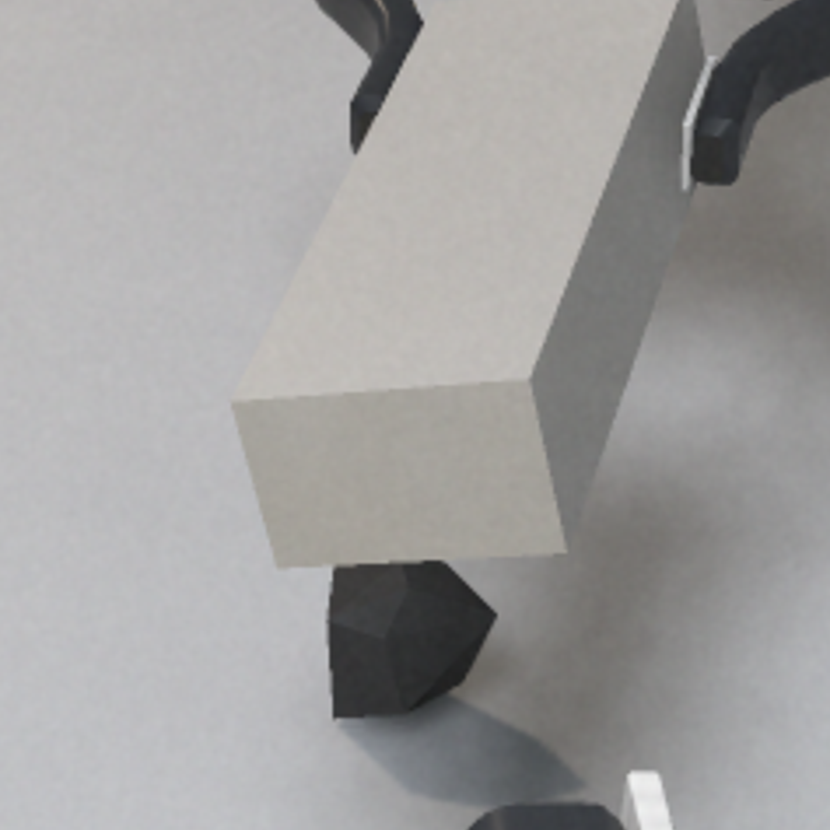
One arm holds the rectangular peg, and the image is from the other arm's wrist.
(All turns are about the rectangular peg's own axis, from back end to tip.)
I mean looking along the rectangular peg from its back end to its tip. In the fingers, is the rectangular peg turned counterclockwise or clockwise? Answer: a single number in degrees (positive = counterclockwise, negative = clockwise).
-11
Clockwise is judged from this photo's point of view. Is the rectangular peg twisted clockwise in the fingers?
no
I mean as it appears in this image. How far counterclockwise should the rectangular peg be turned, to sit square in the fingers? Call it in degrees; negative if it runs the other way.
-11
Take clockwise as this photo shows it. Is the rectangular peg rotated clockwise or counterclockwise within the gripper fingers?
counterclockwise
